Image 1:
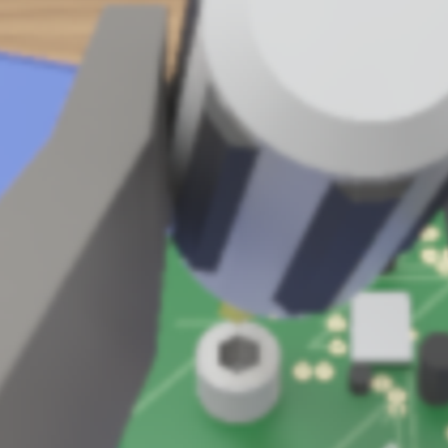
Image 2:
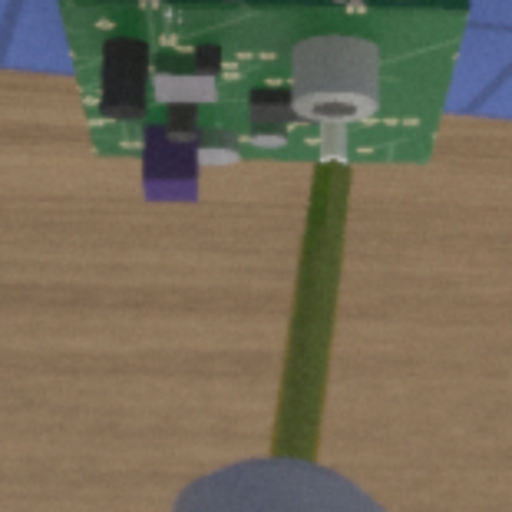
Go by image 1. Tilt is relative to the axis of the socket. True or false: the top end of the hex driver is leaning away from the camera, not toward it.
False

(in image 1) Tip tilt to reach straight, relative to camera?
23° toward the camera.

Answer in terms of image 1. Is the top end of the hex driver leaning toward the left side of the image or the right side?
Right side

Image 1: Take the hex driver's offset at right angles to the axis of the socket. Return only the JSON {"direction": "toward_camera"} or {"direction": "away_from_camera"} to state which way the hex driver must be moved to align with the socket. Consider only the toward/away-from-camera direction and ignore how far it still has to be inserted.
{"direction": "toward_camera"}

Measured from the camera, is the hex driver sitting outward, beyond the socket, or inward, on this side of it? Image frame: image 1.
Outward
